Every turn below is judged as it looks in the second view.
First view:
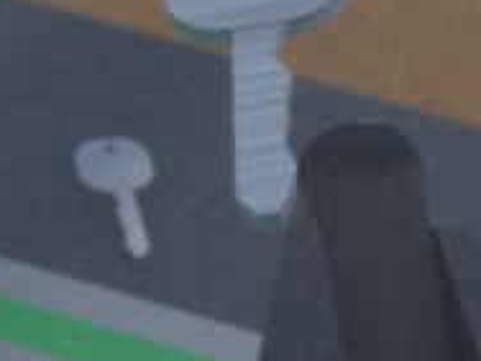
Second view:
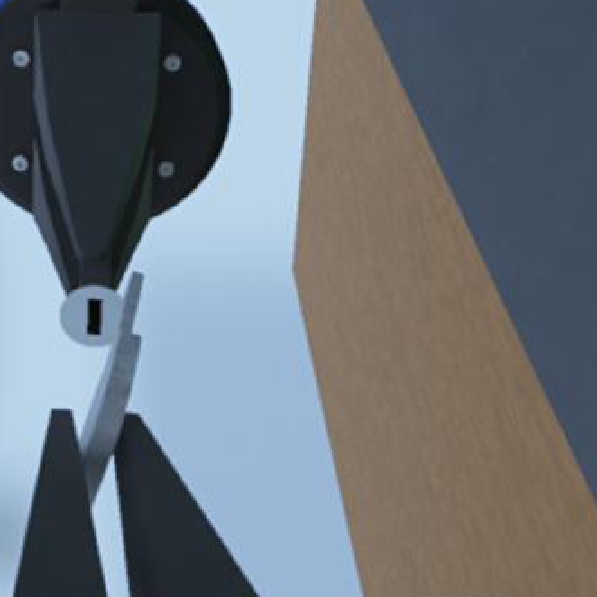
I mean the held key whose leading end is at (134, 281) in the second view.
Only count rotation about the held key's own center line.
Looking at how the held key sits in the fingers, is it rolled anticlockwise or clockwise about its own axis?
clockwise
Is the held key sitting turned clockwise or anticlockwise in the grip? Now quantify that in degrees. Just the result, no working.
10 degrees clockwise
